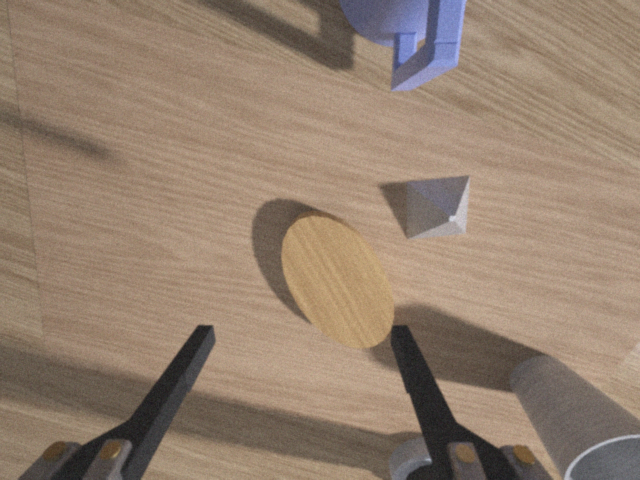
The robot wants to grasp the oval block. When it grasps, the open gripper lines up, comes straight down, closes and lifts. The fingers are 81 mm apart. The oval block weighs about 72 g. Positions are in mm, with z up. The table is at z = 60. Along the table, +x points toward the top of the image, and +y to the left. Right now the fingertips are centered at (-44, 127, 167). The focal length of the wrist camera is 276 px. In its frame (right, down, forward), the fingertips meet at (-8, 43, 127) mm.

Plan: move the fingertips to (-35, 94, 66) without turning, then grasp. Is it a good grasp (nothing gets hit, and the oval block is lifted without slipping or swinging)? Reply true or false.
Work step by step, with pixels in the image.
Open fingertips: (300, 240) and (404, 239)
Their height above the table: 6 mm
Way in: a finger hits the oval block at (299, 238).
Answer: false

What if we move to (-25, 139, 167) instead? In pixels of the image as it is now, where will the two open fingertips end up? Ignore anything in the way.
(179, 299) and (365, 299)

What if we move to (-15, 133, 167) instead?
(190, 278) and (381, 278)

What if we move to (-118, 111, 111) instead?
(276, 365) and (385, 365)

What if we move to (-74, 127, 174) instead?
(217, 396) and (388, 397)

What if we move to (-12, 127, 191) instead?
(176, 303) and (415, 303)

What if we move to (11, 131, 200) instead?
(127, 252) and (419, 252)

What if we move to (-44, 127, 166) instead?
(215, 333) and (390, 334)
